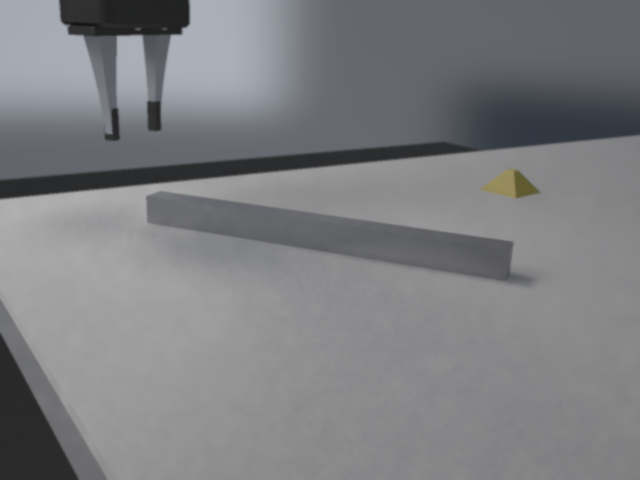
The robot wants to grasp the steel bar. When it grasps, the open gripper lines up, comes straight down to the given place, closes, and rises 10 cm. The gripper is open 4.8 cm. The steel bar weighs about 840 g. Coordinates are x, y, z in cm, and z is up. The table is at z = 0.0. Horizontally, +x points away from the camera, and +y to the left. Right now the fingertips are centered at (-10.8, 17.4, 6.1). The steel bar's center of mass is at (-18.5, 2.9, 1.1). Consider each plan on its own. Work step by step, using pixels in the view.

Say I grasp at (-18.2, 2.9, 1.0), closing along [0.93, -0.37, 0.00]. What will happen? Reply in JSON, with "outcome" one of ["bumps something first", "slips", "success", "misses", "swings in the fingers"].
Open fingertips: (301, 240) and (326, 222)
Their height above the table: 1.0 cm
Way in: clear.
The fingers overlap it by 1.1 cm from their tips.
Width at the pads: 1.8 cm
Once gripped, the pads press on it head-on.
Weight: about 840 g
Center of mass: (315, 231), 0.1 cm horizontally from the middle of where it's gripped
The pads can hold that.
Answer: {"outcome": "success"}

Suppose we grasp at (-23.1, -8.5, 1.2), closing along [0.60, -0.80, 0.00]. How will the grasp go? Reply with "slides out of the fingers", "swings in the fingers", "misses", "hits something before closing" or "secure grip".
Open fingertips: (465, 263) and (514, 251)
Their height above the table: 1.2 cm
Way in: clear.
The fingers overlap it by 0.9 cm from their tips.
Width at the pads: 2.6 cm
Once gripped, the pads press on it about 30° from head-on.
Weight: about 840 g
Center of mass: (315, 231), 12.4 cm horizontally from the middle of where it's gripped
That's more twist than the pads can resist.
Answer: swings in the fingers

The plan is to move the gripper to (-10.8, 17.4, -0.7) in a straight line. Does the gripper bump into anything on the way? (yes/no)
Path of the gripper's tip: (134, 135) to (137, 217)
Height above the table: 6.1 cm to -0.7 cm
After 6.2 cm, a finger hits the table at (155, 201).
Answer: yes

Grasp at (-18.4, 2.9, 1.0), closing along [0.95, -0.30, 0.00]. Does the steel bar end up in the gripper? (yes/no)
Open fingertips: (304, 242) and (325, 224)
Their height above the table: 1.0 cm
Way in: clear.
The fingers overlap it by 1.2 cm from their tips.
Width at the pads: 1.8 cm
Once gripped, the pads press on it head-on.
Weight: about 840 g
Center of mass: (315, 231), 0.0 cm horizontally from the middle of where it's gripped
The pads can hold that.
Answer: yes

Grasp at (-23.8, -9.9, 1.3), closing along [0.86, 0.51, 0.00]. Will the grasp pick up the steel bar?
Open fingertips: (488, 248) and (544, 271)
Their height above the table: 1.3 cm
Way in: a finger hits the steel bar at (484, 237).
Answer: No

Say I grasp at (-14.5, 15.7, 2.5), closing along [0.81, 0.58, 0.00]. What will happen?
Open fingertips: (134, 185) and (159, 199)
Their height above the table: 2.5 cm
Way in: clear.
Between the pads: nothing. They close 0.3 cm short of it.
Answer: The fingers miss it, and close on air.
